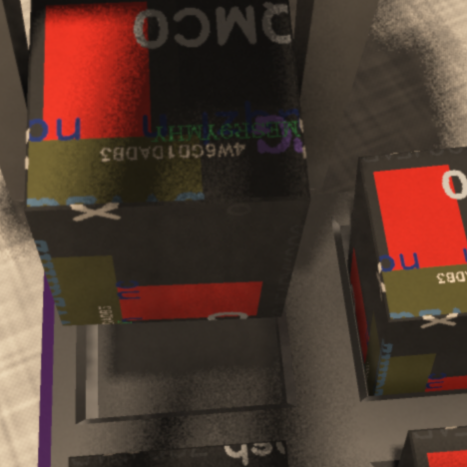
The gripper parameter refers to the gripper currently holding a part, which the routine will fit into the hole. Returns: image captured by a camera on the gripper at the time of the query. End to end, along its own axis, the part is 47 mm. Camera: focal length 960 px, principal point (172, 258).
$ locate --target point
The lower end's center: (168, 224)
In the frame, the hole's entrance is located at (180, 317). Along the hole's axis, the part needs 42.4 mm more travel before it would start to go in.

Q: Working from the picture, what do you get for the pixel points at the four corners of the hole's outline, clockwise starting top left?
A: (85, 244), (267, 228), (287, 399), (84, 415)
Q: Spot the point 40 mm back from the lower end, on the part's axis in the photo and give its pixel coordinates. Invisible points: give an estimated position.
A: (163, 108)
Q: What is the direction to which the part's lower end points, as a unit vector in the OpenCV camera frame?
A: [0.01, 0.42, 0.91]
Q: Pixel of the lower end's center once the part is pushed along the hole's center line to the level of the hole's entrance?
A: (187, 326)
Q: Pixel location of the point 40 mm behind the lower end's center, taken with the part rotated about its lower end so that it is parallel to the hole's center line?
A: (141, 84)
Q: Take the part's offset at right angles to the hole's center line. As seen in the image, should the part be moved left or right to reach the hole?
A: Left
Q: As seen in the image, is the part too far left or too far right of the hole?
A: Too far right
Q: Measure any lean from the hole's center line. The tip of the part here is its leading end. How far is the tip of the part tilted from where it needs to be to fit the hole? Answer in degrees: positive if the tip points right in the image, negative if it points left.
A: -4°
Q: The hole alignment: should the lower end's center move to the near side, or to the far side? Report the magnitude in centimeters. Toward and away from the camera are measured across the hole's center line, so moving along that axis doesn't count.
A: Far side, 0.3 cm
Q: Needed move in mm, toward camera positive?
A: -3 mm
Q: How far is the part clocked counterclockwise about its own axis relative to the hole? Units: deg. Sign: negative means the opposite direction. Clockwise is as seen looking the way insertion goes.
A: -1
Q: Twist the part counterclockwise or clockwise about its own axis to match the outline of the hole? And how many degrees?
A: Counterclockwise, 1 degree
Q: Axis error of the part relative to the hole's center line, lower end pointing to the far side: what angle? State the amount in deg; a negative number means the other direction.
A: +8
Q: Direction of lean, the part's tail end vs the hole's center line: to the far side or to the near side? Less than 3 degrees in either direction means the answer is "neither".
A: Near side
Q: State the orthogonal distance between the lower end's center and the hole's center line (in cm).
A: 0.3 cm
